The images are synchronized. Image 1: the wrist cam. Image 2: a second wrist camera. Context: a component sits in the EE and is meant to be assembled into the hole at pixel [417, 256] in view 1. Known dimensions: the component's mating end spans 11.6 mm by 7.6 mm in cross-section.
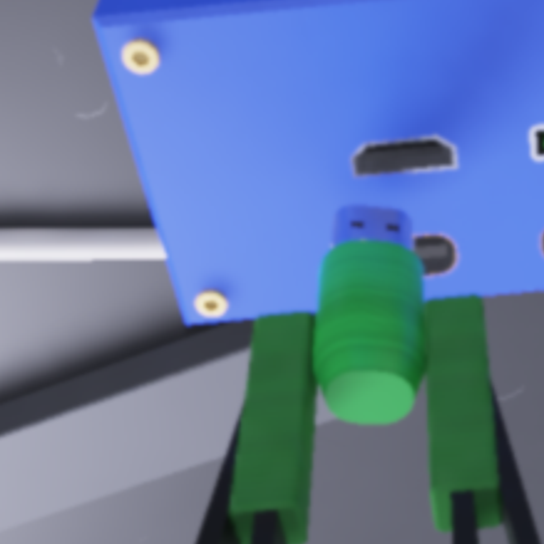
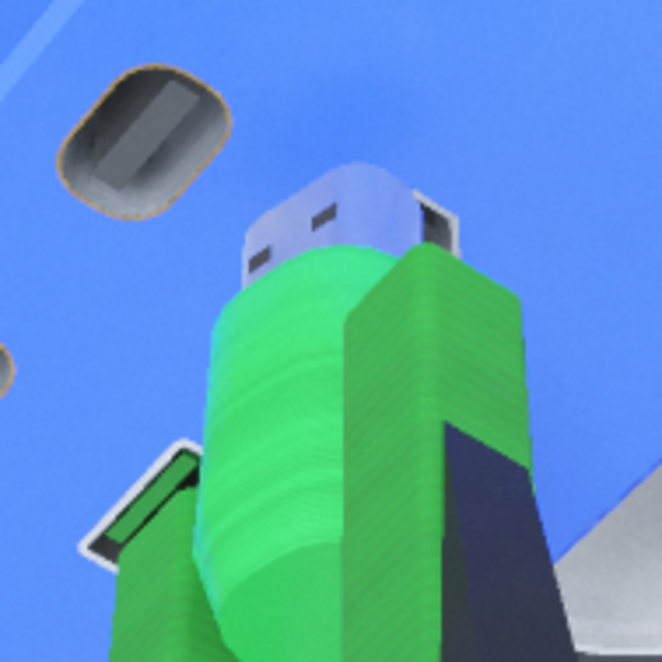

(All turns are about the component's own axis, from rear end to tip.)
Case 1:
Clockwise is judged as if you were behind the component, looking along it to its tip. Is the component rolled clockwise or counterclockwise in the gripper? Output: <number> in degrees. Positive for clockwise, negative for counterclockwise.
+14
